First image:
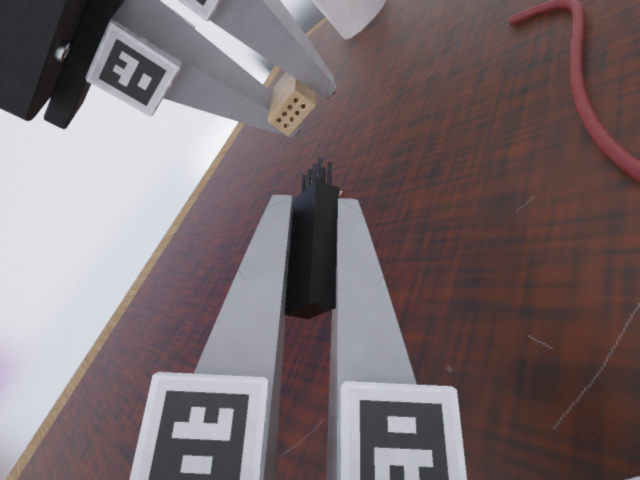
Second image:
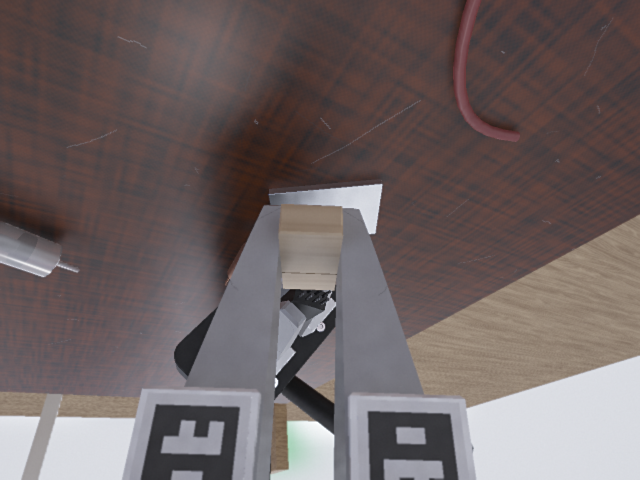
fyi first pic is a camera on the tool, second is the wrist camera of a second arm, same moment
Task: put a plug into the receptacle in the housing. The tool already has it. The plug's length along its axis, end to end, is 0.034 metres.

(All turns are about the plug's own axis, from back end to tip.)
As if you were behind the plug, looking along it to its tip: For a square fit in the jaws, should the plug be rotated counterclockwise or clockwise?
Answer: Counterclockwise

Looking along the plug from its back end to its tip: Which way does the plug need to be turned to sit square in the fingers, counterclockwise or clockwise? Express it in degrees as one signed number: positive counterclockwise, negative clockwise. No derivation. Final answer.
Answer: 28.2
